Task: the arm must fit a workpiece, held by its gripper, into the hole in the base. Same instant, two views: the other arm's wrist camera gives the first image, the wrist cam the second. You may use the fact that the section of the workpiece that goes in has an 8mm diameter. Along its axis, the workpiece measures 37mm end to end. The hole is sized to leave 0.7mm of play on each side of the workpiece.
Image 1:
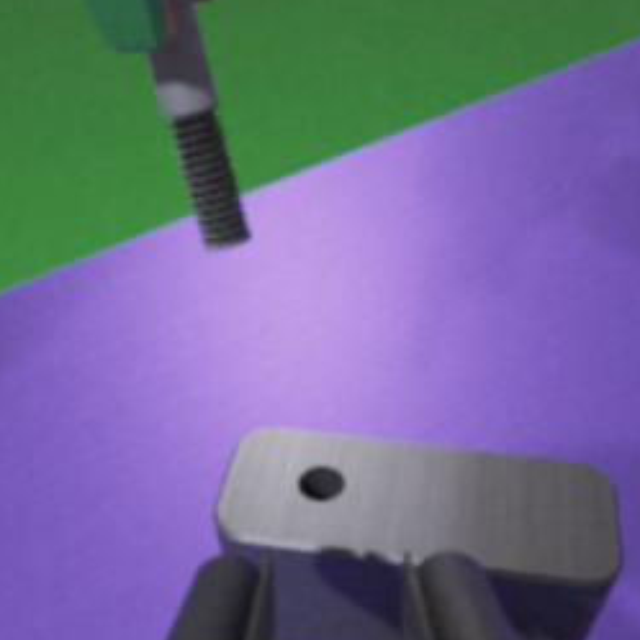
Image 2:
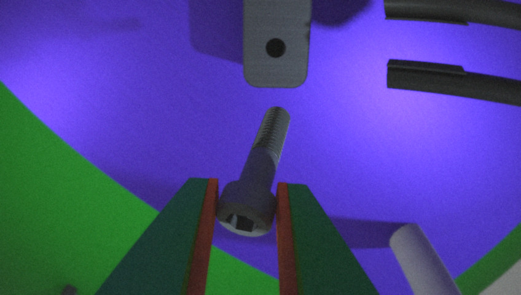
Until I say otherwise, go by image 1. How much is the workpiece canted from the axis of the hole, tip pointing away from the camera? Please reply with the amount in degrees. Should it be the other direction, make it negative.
-18
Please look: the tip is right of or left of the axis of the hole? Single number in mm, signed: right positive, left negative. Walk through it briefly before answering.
Tip at [228, 243], hole at [321, 483]
Gap along the axis ≈ 49.4 mm
Pushed straight in, it lands at [257, 467]
Its miss has a component of 62.7 px left
Scale that way ≈ 5.04 px/mm
Offset = 62.7 / 5.04 = 12.4 mm
Final answer: -12.4
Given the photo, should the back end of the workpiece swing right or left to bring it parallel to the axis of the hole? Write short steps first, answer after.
Tip at [228, 243]
20 mm back along its center line: [187, 94]
If it were straight, that would be at [209, 102]
The difference has a component of 24.7 px left
At about 7.64 px/mm, that's 24.7 / 7.64 = 3.2 mm
Its back end leans asin(3.2 / 20) = 9° that way, so its tip points right
Final answer: right
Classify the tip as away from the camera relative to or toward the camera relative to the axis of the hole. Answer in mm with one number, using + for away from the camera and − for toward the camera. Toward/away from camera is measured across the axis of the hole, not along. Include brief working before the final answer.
Tip at [228, 243], hole at [321, 483]
Gap along the axis ≈ 49.4 mm
Pushed straight in, it lands at [257, 467]
Its miss has a component of 21.2 px away from the camera
Scale that way ≈ 3.73 px/mm
Offset = 21.2 / 3.73 = 5.7 mm
Final answer: 5.7
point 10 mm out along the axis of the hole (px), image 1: [320, 448]
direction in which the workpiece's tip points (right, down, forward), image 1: [0.21, 0.82, 0.53]
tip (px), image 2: [277, 116]
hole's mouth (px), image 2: [275, 48]
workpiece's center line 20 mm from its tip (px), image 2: [261, 164]
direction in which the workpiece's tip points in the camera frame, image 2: [0.25, -0.67, 0.70]
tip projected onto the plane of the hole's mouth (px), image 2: [270, 76]
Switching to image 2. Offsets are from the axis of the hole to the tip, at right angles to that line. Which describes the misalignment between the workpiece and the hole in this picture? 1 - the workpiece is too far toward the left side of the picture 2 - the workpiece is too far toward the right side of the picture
1
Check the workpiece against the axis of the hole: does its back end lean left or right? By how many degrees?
15° left
